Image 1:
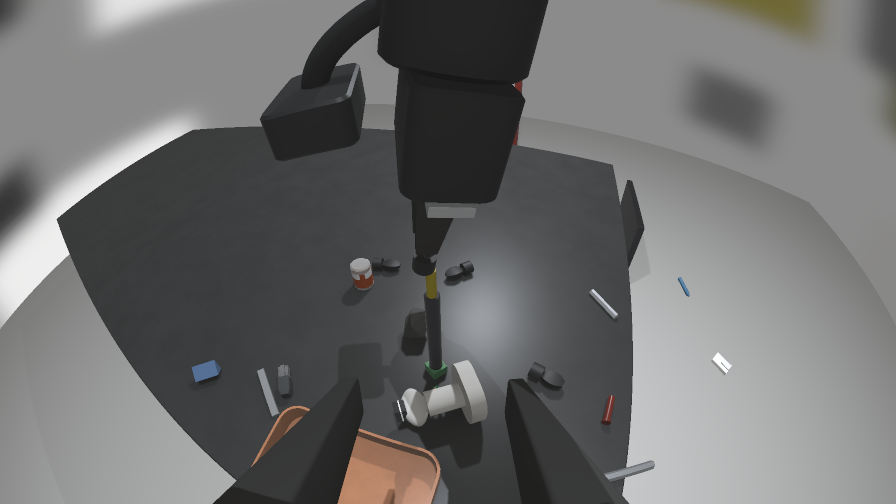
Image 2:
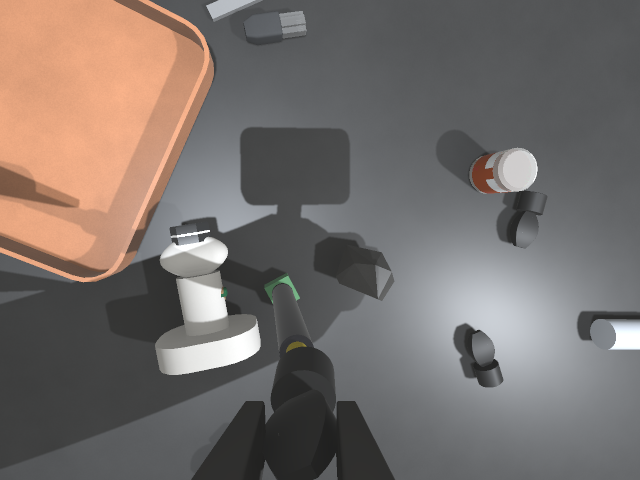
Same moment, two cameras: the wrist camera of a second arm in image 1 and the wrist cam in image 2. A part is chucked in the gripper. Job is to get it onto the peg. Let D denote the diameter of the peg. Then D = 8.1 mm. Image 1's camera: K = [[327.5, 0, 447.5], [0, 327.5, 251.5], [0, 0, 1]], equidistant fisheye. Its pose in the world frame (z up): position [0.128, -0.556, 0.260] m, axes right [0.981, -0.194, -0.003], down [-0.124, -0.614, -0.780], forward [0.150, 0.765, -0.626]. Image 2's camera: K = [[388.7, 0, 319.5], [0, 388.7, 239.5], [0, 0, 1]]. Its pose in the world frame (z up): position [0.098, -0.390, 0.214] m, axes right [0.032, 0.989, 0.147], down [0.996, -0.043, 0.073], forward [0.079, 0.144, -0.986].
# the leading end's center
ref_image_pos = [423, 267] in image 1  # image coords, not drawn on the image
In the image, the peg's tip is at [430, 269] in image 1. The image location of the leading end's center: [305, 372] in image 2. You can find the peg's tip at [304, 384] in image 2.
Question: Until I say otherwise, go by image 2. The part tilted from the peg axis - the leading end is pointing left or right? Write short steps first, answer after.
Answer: Leading end at [305, 372]
30 mm back along its center line: [299, 448]
If it were straight, that would be at [320, 430]
The difference has a component of 24.7 px left
At about 4.75 px/mm, that's 24.7 / 4.75 = 5.2 mm
Its back end leans asin(5.2 / 30) = 10° that way, so its leading end points right
Final answer: Right
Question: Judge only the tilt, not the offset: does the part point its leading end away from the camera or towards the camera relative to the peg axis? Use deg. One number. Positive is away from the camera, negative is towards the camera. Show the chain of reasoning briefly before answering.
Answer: Leading end at [305, 372]
30 mm back along its center line: [299, 448]
If it were straight, that would be at [320, 430]
The difference has a component of 12.6 px away from the camera
At about 4.41 px/mm, that's 12.6 / 4.41 = 2.9 mm
Its back end leans asin(2.9 / 30) = 6° that way, so its leading end points towards the camera
Final answer: -6
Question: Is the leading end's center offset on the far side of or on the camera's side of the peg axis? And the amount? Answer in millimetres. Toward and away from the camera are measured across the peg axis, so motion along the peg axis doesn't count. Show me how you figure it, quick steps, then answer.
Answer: Image 2: leading end at [305, 372], peg at [304, 384]
Image 1: leading end at [423, 267], peg at [430, 269]
Let g be the gap along the axis, d the offset away from image 2's camera, and s the offset to the right in image 2
s ≈ 0.9 mm
In image 2 it looks -3.1 mm out along the axis: 0.43 g + 0.9 d - 0.01 s = -3.1
In image 1 it looks 2.0 mm out along the axis: 0.75 g + 0.21 d + 0.63 s = 2.0
Solving: g = 3.3 mm, d = -5.0 mm
Final answer: Camera's side, 5.0 mm
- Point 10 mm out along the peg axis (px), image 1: [430, 259]
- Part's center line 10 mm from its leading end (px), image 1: [424, 257]
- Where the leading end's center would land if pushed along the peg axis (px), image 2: [303, 368]
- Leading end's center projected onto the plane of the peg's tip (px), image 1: [423, 270]
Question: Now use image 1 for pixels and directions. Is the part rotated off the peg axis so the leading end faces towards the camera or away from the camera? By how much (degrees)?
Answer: Away, 8 deg
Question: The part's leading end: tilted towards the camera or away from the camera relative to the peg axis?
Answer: Away
